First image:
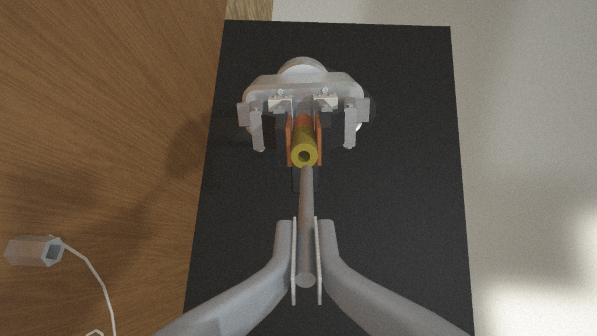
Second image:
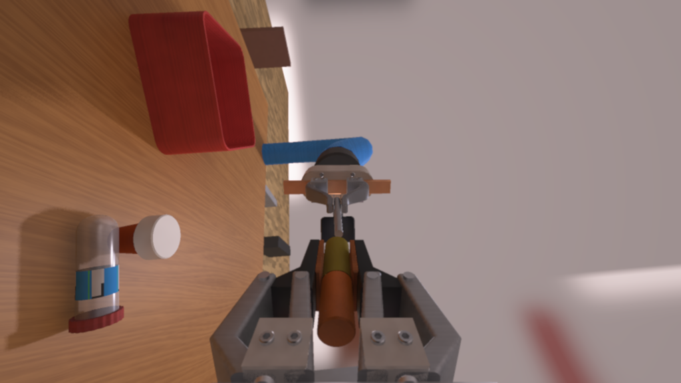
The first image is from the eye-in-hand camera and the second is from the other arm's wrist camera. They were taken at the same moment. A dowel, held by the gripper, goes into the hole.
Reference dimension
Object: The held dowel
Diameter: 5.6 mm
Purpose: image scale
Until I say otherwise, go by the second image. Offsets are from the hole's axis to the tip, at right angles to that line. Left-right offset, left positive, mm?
-1 mm
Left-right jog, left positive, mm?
1 mm
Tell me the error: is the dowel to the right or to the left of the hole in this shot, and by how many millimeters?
To the right, 1 millimeter
